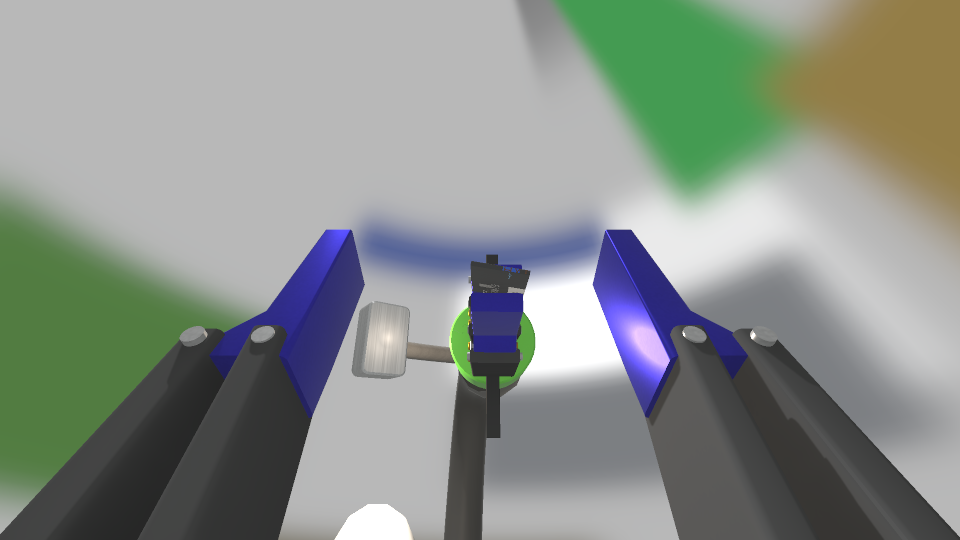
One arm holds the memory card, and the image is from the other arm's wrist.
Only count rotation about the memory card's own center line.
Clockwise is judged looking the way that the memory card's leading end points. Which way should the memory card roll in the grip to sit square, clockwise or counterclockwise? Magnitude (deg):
clockwise, 10.2°

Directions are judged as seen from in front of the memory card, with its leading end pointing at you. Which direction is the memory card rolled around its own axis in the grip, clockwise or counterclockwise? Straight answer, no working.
clockwise
